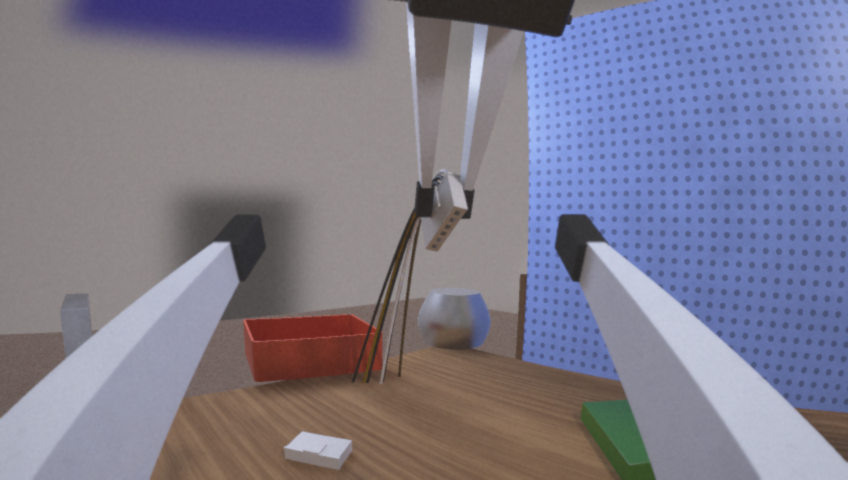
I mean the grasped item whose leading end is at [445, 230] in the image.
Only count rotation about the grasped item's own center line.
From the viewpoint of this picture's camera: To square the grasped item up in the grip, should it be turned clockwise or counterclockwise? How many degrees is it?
15.6 deg counterclockwise
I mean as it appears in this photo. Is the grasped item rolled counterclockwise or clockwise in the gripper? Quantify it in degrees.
15.6 deg clockwise
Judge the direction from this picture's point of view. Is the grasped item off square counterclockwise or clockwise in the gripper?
Clockwise
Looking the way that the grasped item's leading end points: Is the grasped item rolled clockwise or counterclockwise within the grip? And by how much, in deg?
15.6 deg counterclockwise
